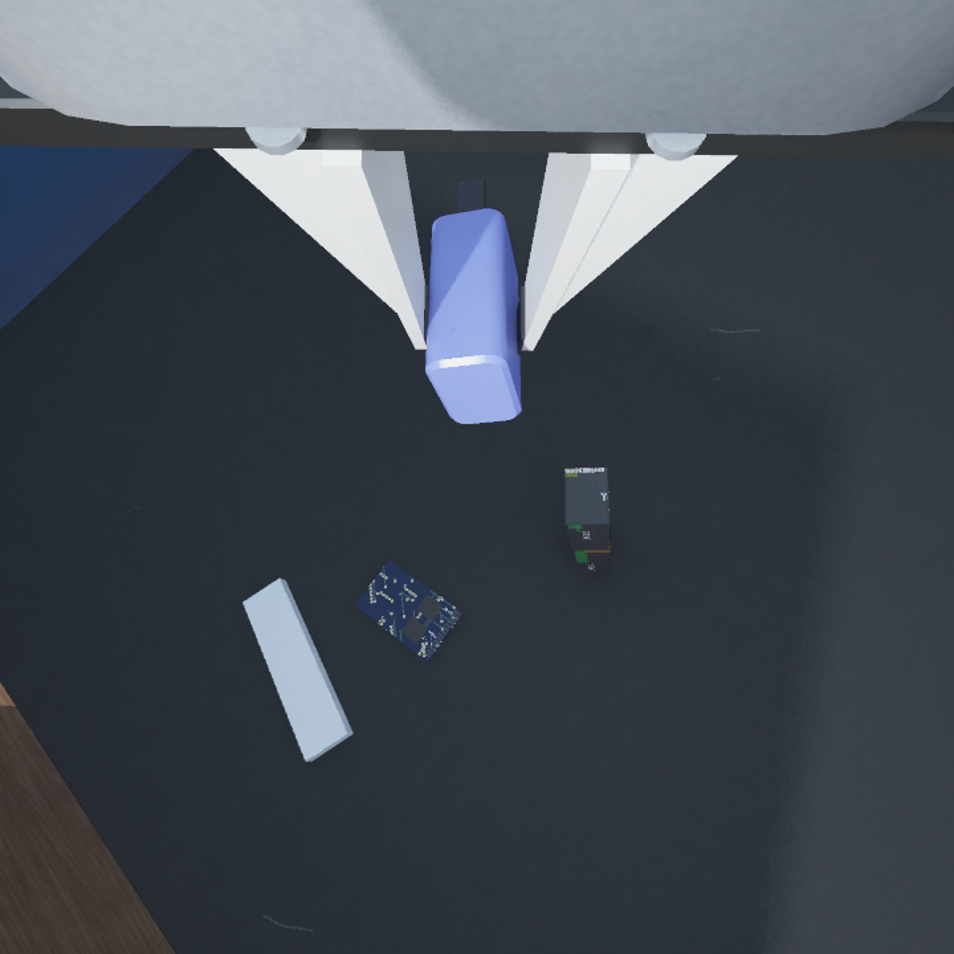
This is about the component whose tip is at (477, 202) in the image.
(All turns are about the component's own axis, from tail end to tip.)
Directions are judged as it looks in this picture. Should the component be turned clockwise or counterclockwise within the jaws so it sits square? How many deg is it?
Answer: 13° clockwise
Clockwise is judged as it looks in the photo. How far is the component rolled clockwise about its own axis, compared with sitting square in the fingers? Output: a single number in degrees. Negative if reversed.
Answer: -13
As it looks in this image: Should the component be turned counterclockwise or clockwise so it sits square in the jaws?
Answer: Clockwise
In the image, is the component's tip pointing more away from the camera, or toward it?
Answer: Away
